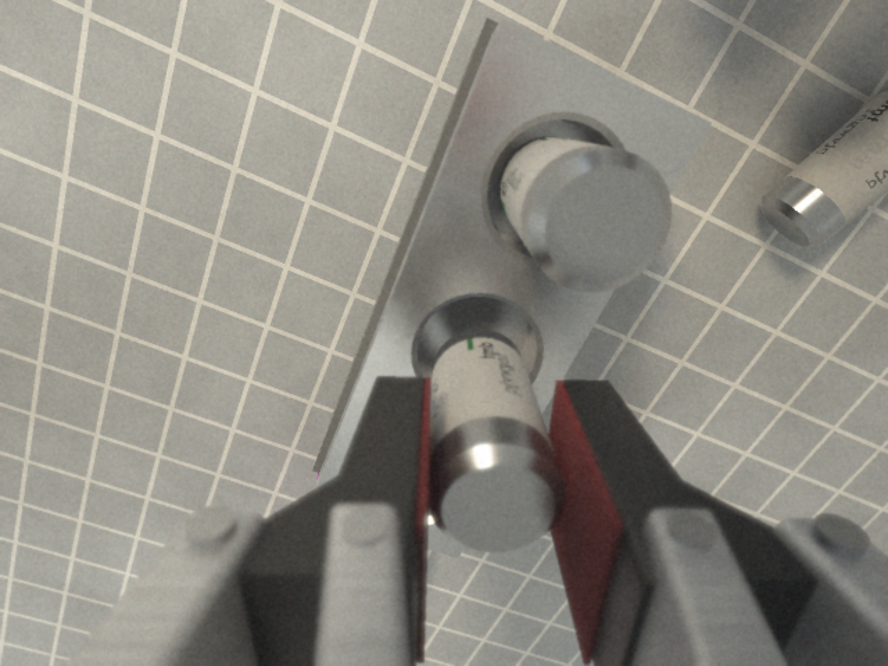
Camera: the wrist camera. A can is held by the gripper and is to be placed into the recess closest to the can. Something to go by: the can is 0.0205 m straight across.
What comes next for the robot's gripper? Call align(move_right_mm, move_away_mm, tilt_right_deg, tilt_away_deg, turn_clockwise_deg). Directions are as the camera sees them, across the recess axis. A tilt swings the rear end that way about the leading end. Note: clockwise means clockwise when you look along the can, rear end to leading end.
align(0.3, -2.7, 0, 0, 0)
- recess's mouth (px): [477, 355]
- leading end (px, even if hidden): [477, 366]
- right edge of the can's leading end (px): [513, 361]
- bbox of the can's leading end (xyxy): [441, 333, 513, 398]
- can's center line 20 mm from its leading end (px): [484, 415]
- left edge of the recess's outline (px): [417, 364]
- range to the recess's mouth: 11.3 cm
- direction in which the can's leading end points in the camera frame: [-0.01, -0.40, 0.92]
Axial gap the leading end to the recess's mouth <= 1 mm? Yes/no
yes
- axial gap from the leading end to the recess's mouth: 0 mm
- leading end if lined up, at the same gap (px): [477, 356]
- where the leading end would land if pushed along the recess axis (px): [477, 366]
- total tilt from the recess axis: 0.0 degrees
